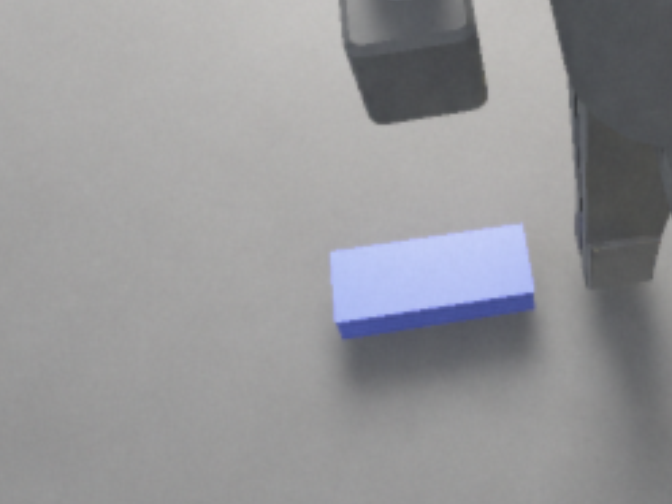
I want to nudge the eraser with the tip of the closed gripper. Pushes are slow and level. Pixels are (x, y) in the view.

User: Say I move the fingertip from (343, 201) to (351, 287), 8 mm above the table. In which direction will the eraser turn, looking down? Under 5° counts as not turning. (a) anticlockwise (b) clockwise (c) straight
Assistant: a
